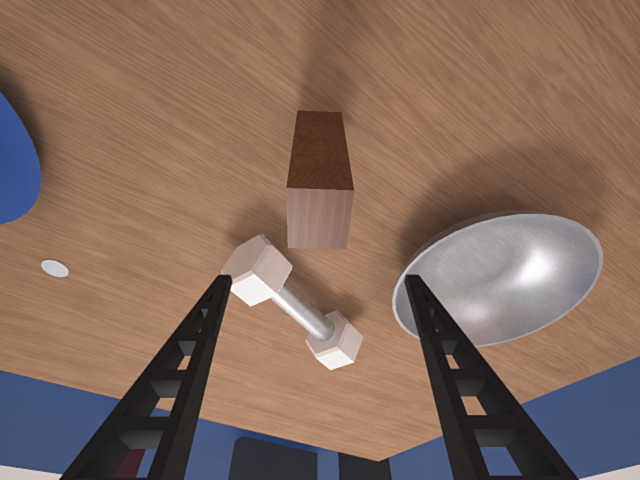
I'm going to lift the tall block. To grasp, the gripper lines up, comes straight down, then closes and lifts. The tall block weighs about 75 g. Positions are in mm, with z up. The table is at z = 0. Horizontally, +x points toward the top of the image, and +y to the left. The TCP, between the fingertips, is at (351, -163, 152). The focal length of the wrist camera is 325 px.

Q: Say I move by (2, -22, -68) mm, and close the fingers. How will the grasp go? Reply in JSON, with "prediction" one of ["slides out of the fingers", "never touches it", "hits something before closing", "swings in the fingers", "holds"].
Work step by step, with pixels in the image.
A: Open fingertips: (296, 183) and (419, 183)
Their height above the table: 84 mm
Way in: a finger hits the tall block at (293, 202).
Answer: {"prediction": "hits something before closing"}

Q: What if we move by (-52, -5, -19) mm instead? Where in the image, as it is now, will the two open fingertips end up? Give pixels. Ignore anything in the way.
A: (265, 319) and (389, 319)

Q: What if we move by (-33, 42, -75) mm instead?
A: (198, 226) and (304, 226)

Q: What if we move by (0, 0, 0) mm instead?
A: (230, 278) and (403, 277)

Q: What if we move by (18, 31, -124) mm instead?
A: (217, 116) and (321, 116)
